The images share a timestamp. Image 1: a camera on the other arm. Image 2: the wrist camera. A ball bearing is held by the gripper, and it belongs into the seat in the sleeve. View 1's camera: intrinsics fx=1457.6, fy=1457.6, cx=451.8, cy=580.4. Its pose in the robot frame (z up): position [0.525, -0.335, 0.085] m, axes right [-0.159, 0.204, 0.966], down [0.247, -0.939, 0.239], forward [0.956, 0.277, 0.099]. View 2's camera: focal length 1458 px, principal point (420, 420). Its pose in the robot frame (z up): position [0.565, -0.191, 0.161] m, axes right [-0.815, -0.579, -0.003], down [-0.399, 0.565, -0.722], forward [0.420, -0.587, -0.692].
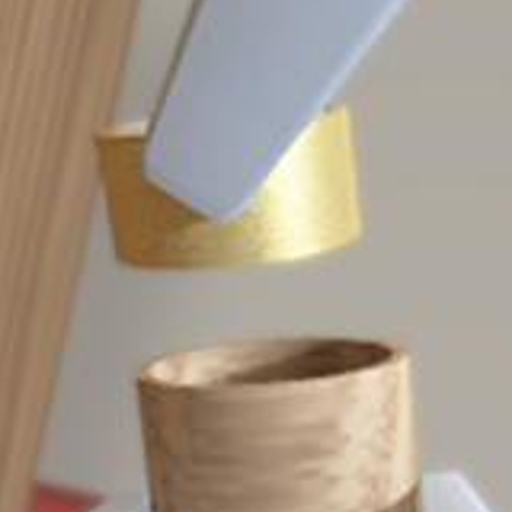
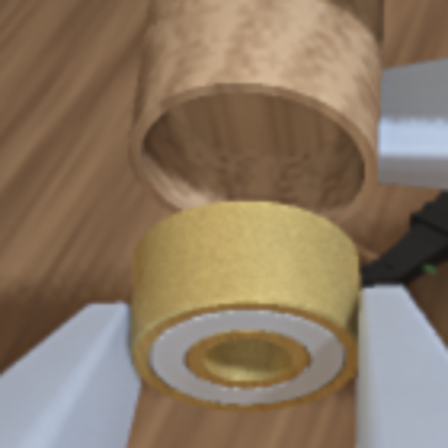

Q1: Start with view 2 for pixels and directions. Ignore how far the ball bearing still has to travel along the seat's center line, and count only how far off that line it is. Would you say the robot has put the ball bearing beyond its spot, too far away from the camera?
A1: Yes

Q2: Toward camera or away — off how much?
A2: 2 mm away from the camera.

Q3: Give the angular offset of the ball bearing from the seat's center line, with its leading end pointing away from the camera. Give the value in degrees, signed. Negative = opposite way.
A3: -1

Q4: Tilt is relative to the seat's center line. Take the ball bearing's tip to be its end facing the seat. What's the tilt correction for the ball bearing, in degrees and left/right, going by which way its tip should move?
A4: 5° right
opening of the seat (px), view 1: (271, 360)
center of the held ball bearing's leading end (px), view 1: (238, 243)
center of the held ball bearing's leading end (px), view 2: (246, 265)
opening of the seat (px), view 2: (253, 166)
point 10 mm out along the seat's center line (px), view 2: (246, 248)
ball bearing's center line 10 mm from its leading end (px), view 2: (247, 354)
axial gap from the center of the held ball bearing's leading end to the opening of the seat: 11 mm
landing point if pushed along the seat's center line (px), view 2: (254, 178)
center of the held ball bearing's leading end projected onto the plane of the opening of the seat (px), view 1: (250, 361)

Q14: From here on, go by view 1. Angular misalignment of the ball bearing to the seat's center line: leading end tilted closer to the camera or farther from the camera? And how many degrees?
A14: farther, 4°

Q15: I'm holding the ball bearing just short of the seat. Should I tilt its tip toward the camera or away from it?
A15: Toward the camera.
